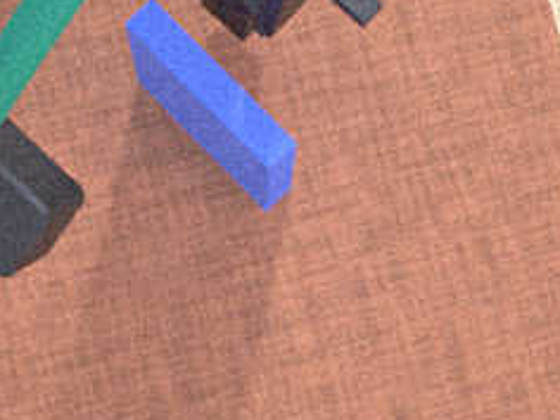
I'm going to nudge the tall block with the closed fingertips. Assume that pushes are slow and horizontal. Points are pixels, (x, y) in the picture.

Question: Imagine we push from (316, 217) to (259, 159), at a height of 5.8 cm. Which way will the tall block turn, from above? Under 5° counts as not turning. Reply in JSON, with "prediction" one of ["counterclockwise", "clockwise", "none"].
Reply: {"prediction": "none"}
